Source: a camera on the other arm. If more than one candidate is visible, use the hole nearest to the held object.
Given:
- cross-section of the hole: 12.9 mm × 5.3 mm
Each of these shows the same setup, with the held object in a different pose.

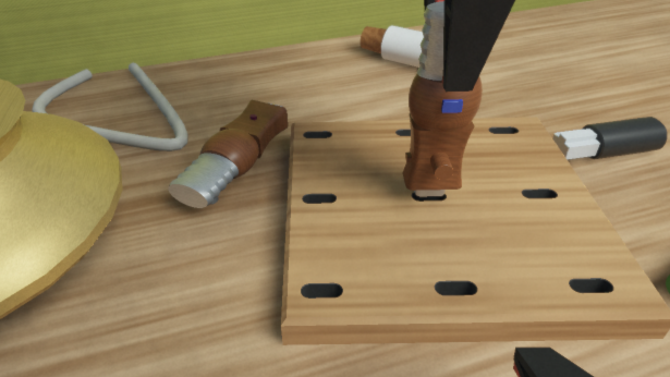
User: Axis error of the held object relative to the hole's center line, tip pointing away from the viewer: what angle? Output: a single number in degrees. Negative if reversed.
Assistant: 0
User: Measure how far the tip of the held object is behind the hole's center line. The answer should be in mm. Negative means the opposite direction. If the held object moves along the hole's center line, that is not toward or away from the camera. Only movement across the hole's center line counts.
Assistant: 0.0
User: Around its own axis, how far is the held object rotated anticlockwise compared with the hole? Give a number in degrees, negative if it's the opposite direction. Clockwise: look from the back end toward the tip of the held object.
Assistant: 0
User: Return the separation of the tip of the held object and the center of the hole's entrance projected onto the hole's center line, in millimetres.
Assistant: 1.4

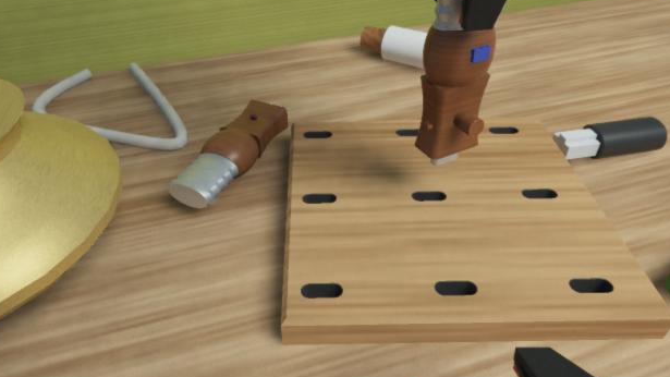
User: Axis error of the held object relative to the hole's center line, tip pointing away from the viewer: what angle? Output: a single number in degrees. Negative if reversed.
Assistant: -1
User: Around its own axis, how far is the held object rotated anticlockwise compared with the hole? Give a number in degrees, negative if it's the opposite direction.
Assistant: 26
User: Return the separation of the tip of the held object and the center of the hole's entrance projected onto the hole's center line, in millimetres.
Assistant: 17.7

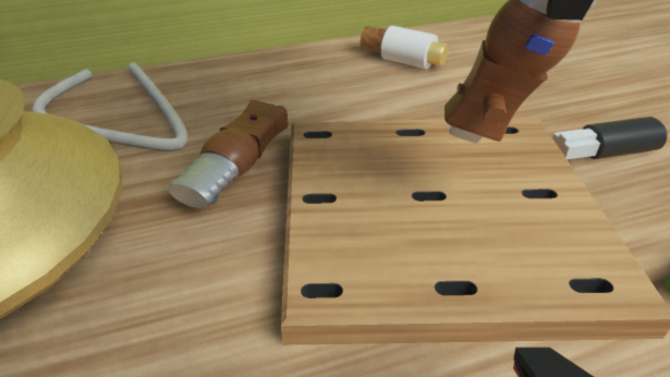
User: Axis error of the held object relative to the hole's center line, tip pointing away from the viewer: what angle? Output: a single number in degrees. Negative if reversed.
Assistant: 4
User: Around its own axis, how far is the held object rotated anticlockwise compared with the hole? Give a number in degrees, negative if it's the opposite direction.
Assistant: -11
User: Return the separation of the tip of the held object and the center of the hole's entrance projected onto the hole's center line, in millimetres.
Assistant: 27.6

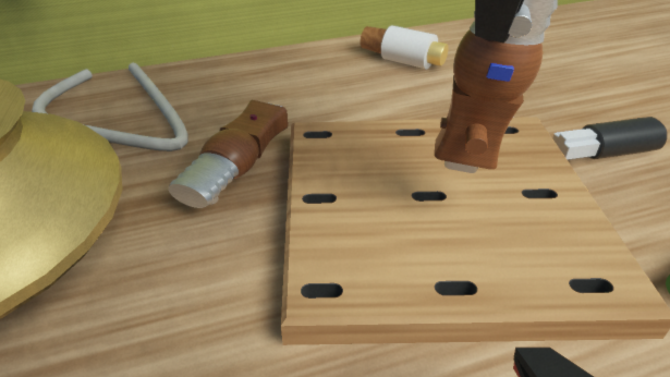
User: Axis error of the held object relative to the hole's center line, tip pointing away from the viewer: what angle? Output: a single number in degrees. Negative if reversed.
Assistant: 4
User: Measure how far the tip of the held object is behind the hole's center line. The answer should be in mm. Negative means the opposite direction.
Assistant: -5.7
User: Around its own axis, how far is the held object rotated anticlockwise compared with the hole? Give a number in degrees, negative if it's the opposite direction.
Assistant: -14
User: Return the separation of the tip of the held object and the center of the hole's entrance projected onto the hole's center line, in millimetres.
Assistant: 19.8

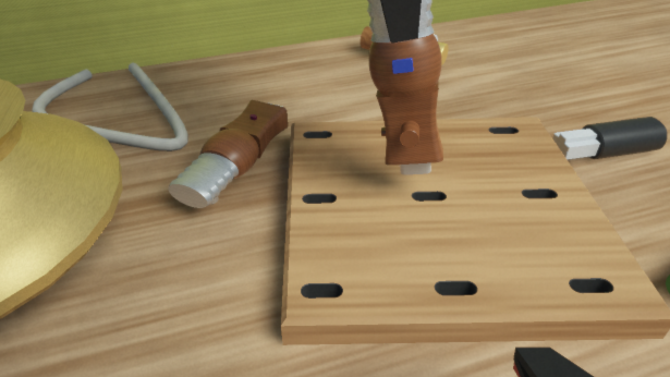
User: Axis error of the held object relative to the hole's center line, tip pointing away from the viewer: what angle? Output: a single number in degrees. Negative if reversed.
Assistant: -7
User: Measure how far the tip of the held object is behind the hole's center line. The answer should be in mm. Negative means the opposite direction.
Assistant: -1.8
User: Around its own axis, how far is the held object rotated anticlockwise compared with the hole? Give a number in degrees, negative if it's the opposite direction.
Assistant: -11
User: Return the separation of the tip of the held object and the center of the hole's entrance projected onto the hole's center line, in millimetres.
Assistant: 12.0

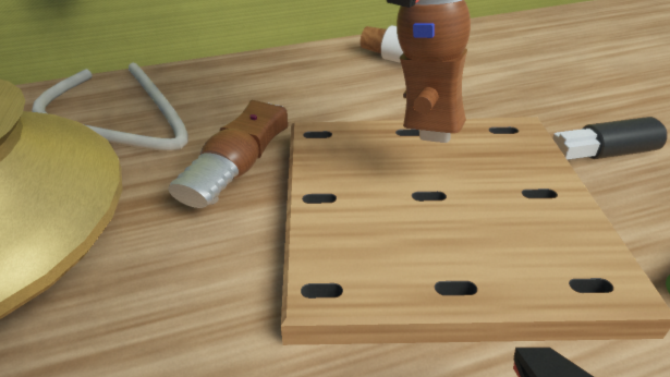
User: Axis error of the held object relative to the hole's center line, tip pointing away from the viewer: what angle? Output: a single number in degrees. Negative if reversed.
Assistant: -3
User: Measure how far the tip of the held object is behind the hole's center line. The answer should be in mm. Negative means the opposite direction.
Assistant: 6.7
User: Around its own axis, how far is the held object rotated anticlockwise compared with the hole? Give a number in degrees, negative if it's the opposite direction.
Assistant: -28
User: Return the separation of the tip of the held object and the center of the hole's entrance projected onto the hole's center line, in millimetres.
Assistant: 21.7

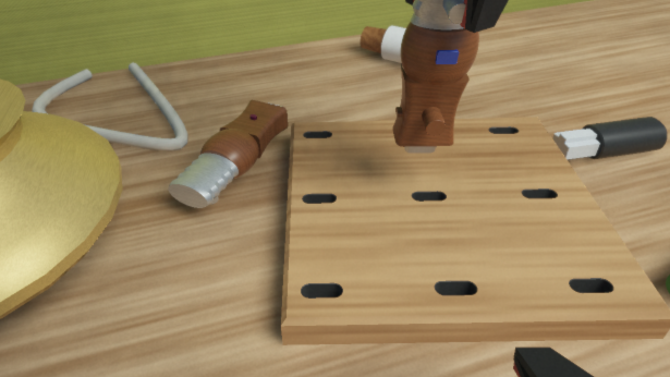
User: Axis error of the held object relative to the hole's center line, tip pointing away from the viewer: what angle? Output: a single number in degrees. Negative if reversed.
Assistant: 5
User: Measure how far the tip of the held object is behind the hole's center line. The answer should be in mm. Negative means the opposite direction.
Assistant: 2.9
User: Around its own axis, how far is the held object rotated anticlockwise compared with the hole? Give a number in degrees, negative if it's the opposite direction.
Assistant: 1
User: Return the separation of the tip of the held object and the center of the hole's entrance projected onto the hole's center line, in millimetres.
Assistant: 18.8

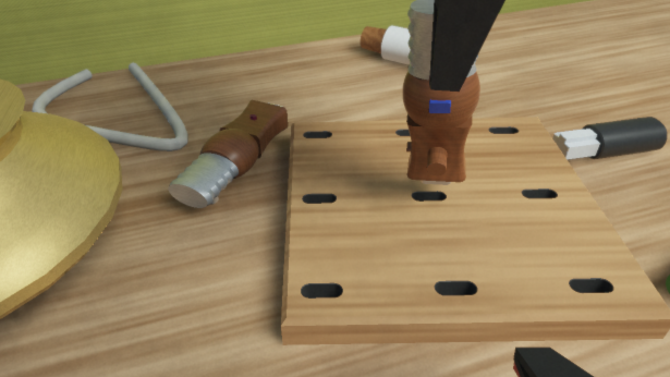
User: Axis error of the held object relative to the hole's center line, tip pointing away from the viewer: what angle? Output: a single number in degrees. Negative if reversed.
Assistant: 10
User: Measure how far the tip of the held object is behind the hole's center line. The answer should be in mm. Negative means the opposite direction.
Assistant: 0.5
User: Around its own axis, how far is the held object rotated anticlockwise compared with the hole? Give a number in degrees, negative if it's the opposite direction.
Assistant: -13
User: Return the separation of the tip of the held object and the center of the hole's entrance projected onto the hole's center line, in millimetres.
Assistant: 7.4
